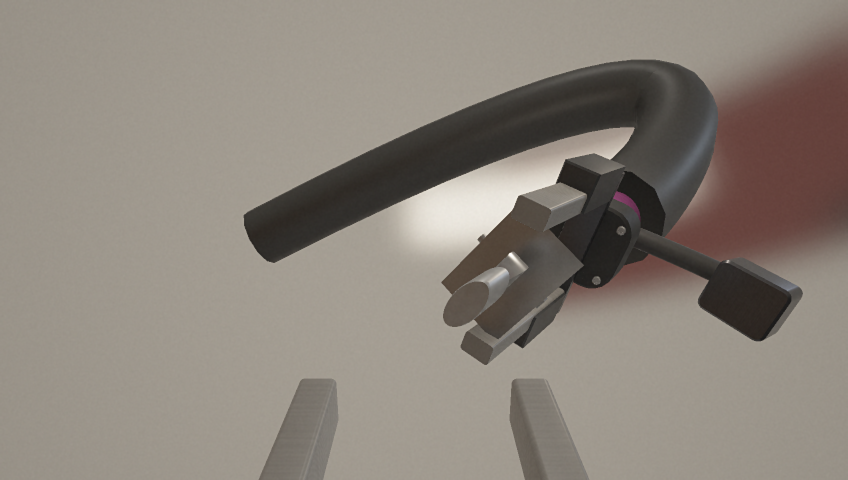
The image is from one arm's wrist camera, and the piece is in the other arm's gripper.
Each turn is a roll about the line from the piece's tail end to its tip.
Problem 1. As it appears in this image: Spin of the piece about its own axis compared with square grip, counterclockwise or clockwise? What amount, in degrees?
clockwise, 22 degrees
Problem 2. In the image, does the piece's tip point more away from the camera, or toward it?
toward
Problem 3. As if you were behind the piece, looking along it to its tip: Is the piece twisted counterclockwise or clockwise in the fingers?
counterclockwise
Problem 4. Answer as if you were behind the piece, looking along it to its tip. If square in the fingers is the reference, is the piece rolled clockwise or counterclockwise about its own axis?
counterclockwise
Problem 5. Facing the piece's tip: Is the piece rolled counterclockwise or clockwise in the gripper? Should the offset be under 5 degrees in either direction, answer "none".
clockwise
